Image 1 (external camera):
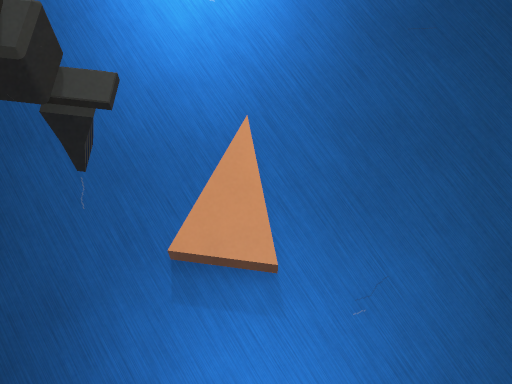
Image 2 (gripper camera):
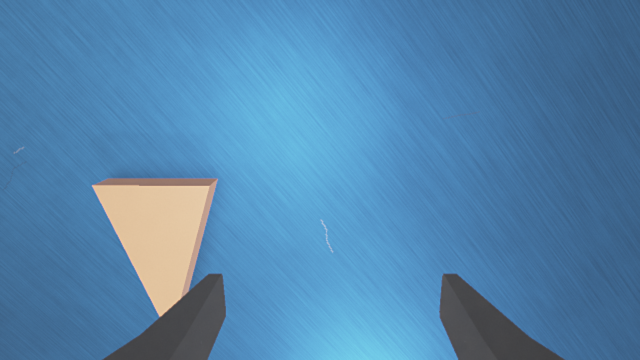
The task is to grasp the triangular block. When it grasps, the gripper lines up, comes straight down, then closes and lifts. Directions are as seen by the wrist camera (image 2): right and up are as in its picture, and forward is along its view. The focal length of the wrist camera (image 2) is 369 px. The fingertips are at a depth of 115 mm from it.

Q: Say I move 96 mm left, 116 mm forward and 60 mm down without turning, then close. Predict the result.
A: It's held firmly, and lifts cleanly.

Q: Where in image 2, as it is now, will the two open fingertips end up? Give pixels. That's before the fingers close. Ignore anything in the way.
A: [119, 331] and [225, 332]

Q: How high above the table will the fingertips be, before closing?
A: 9 mm
